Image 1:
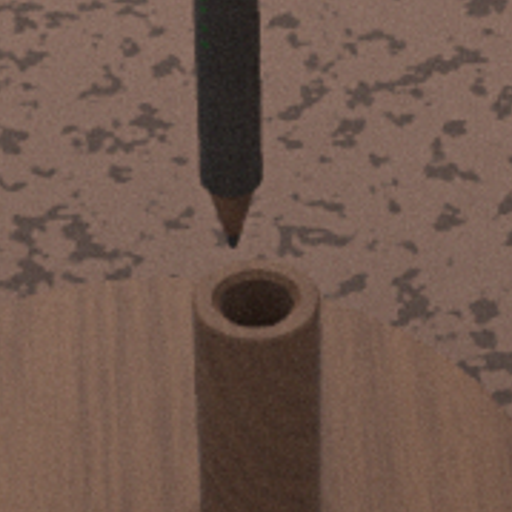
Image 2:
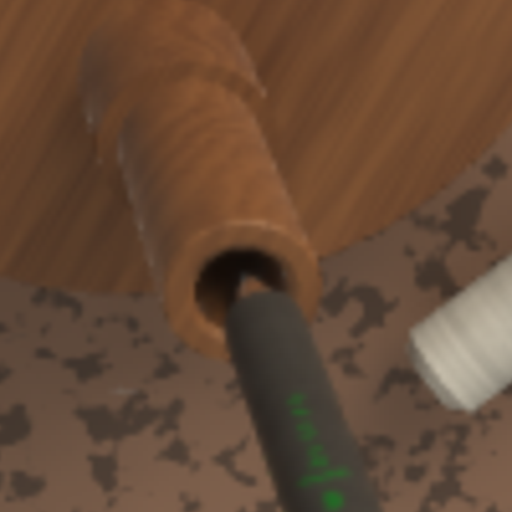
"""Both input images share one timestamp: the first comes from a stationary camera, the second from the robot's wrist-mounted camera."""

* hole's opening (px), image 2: (243, 293)
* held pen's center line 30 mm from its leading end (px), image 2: (304, 435)
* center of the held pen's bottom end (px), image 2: (246, 277)
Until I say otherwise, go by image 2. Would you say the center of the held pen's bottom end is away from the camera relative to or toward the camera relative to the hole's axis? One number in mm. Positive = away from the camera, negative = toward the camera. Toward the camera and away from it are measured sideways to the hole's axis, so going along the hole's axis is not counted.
-3.9
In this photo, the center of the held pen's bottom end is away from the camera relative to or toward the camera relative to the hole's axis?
toward
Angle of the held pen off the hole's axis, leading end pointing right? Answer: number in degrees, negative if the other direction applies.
0
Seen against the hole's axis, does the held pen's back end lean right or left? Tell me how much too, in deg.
0°
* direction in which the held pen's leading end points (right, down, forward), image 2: [-0.35, -0.46, 0.81]
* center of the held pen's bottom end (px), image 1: (233, 247)
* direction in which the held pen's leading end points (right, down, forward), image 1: [0.03, 0.73, 0.68]
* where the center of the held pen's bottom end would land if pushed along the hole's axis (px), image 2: (238, 255)
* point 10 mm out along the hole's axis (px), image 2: (260, 341)
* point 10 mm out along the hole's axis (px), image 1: (254, 230)
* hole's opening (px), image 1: (256, 298)
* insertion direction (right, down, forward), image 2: [-0.35, -0.46, 0.81]
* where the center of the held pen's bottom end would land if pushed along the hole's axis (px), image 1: (234, 281)
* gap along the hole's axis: 5.0 mm
